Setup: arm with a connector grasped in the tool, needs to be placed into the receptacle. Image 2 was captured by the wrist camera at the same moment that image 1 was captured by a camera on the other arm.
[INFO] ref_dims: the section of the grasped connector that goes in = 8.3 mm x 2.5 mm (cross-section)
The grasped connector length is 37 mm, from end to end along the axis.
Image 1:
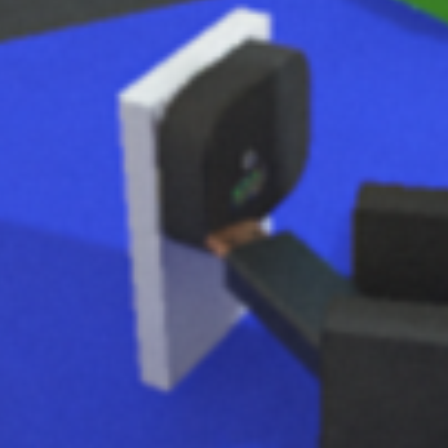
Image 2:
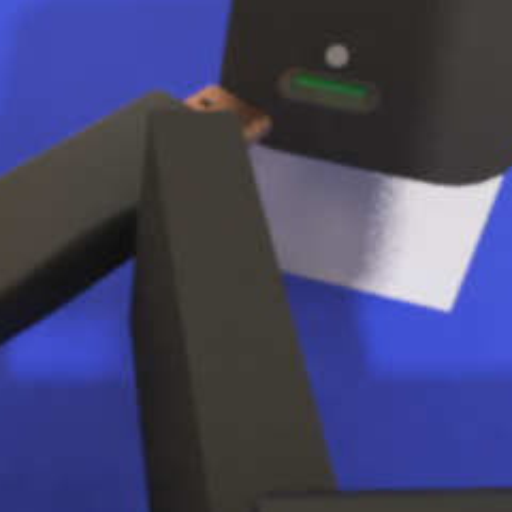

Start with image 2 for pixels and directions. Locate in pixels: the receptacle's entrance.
(328, 91)
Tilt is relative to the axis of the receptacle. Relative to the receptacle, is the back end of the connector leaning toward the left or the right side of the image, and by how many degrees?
Toward the left side, 29 degrees
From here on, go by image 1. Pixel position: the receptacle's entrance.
(248, 186)
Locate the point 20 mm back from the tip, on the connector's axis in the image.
(308, 306)
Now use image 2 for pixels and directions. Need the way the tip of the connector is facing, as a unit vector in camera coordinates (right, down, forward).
[0.71, -0.42, 0.56]
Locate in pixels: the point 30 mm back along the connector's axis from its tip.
(11, 252)
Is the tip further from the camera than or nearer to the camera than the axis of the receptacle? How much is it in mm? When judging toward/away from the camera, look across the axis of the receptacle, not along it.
further, 3.1 mm
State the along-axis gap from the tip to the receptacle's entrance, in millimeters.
2.0 mm
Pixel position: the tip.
(239, 108)
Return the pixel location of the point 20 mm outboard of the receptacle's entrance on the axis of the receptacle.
(301, 225)
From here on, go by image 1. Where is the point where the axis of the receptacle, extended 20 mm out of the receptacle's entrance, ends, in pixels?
(374, 224)
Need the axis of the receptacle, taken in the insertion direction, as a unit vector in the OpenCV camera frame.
[-0.86, -0.28, 0.43]
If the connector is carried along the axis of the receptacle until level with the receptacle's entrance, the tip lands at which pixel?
(219, 229)
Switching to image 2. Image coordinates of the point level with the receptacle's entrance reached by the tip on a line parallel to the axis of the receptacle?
(243, 97)
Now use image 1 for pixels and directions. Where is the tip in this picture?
(232, 233)
